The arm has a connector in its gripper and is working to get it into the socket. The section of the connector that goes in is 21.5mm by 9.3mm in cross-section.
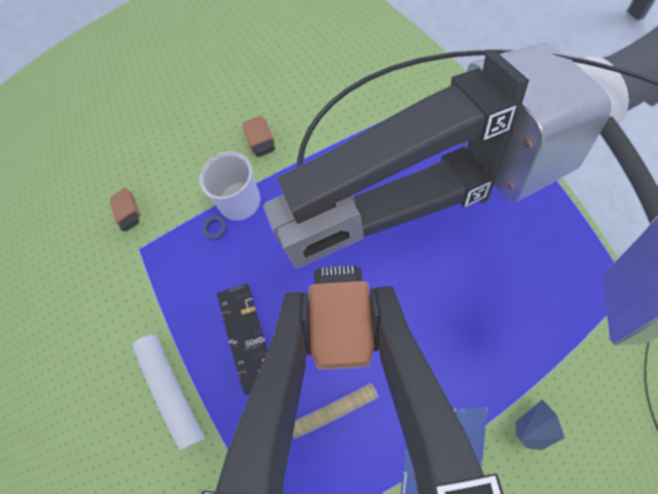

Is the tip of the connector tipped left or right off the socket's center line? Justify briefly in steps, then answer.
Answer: Tip at (337, 270)
30 mm back along its center line: (341, 335)
If it were straight, that would be at (365, 329)
The difference has a component of 24.4 px left
At about 2.4 px/mm, that's 24.4 / 2.4 = 10.2 mm
Its back end leans asin(10.2 / 30) = 20° that way, so its tip points right
So: right
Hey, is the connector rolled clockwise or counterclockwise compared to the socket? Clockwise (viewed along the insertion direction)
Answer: clockwise
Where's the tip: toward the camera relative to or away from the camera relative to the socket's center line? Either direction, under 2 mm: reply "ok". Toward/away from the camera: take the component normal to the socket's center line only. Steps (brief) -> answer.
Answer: Tip at (337, 270), socket at (326, 243)
Gap along the axis ≈ 9.8 mm
Pushed straight in, it lands at (329, 252)
Its miss has a component of 9.8 px away from the camera
Scale that way ≈ 1.01 px/mm
Offset = 9.8 / 1.01 = 9.7 mm
So: away
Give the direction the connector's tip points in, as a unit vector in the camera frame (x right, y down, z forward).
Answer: [-0.04, -0.87, 0.49]
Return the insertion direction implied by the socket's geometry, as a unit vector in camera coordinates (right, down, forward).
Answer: [-0.38, -0.80, 0.47]
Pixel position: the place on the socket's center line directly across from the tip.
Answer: (335, 261)
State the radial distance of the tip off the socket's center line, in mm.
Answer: 9.7
